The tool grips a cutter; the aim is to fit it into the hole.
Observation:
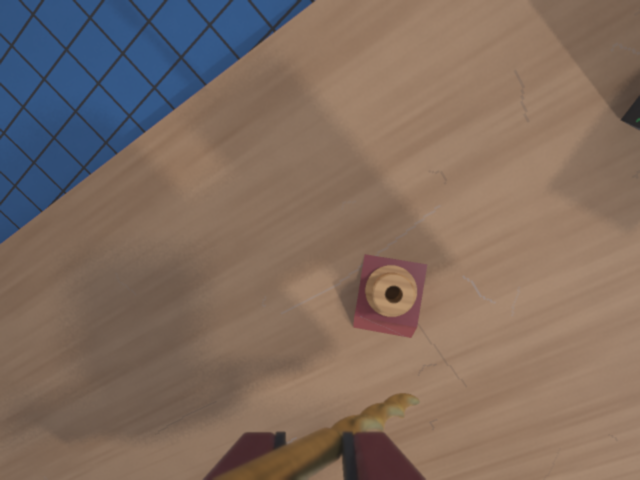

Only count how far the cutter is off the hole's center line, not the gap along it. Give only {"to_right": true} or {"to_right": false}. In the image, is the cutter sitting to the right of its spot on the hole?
{"to_right": true}
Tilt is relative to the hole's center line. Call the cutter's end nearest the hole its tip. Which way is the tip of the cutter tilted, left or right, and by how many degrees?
Right, 21 degrees
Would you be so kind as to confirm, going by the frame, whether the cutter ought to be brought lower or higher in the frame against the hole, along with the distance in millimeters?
Higher, 18.5 mm
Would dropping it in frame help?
No
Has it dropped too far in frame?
Yes
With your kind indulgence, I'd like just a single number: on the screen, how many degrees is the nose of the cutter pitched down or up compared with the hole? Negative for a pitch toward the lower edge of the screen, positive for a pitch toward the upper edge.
-5°
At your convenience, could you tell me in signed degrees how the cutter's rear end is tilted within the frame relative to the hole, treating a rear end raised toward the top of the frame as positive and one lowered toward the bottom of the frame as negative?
+5°
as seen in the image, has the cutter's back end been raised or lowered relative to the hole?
it's been raised.
